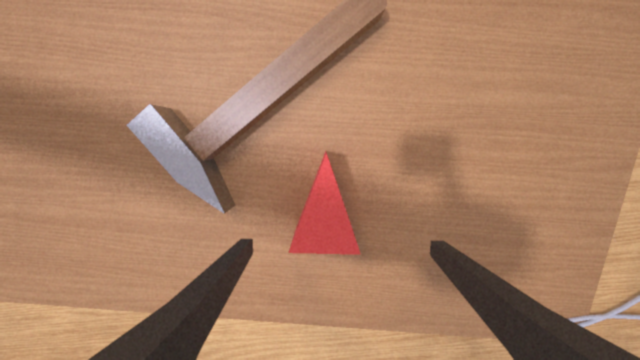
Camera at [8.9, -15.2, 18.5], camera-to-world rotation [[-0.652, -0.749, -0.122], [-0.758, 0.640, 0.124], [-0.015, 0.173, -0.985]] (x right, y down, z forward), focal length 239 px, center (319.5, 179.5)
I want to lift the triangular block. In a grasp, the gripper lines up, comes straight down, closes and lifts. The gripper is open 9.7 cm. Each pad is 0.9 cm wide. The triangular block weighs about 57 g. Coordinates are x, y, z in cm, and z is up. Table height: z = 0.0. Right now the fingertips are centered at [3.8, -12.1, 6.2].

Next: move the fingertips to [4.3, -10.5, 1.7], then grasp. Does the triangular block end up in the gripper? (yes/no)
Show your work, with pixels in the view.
Open fingertips: [250, 227] and [381, 228]
Their height above the table: 1.7 cm
Way in: clear.
The fingers overlap it by 2.5 cm from their tips.
Width at the pads: 4.5 cm
Once gripped, the pads press on it about 5° from head-on.
Weight: about 57 g
Center of mass: [324, 211], 1.3 cm horizontally from the middle of where it's gripped
The pads can hold that.
Answer: yes
